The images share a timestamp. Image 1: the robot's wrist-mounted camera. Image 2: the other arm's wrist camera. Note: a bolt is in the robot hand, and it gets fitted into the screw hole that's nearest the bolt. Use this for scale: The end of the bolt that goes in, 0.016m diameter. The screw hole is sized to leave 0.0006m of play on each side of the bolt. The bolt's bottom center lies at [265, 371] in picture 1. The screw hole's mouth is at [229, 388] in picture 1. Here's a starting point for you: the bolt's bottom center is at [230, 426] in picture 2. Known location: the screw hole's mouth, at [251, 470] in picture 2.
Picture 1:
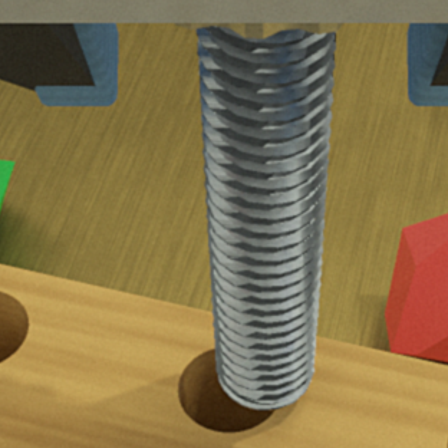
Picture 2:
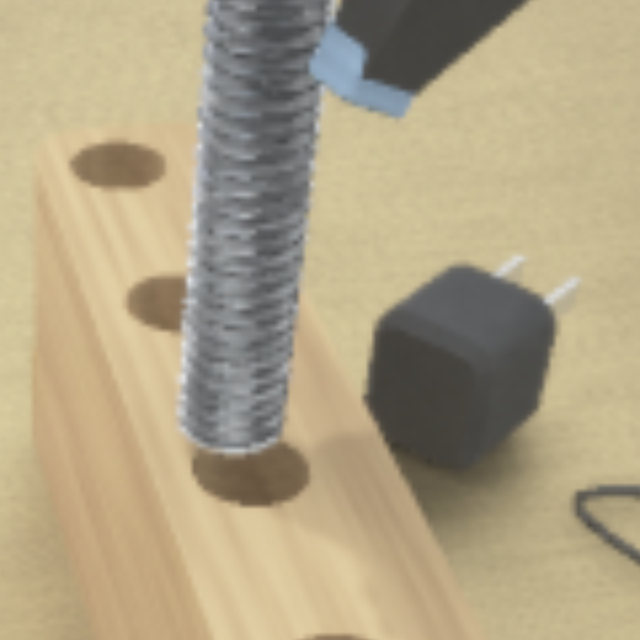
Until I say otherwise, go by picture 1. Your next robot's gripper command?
Shift the bolt 0.006 m left. Then push it straight in.
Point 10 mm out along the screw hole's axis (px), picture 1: [228, 353]
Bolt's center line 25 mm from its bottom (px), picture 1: [265, 272]
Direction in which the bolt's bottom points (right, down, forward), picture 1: [0.00, 0.57, 0.82]
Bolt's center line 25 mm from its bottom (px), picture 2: [244, 273]
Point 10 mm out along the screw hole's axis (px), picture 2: [257, 412]
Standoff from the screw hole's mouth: 0.004 m
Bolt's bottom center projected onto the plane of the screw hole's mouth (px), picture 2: [227, 449]
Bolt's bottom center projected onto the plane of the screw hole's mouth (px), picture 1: [265, 385]
